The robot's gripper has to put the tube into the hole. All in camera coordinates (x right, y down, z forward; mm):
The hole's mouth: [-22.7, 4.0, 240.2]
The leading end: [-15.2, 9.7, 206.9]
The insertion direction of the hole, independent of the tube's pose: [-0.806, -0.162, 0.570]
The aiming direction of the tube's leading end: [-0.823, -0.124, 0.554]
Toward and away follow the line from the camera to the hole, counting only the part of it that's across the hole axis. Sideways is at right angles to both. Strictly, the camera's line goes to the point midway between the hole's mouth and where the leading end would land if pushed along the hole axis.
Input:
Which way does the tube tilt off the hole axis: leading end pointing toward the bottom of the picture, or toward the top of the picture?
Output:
Down
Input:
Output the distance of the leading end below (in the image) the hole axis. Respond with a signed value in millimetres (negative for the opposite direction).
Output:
5
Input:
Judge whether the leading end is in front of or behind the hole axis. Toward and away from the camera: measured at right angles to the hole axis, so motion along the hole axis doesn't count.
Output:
In front
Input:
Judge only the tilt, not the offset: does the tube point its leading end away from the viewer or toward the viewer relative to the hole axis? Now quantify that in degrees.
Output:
1° toward
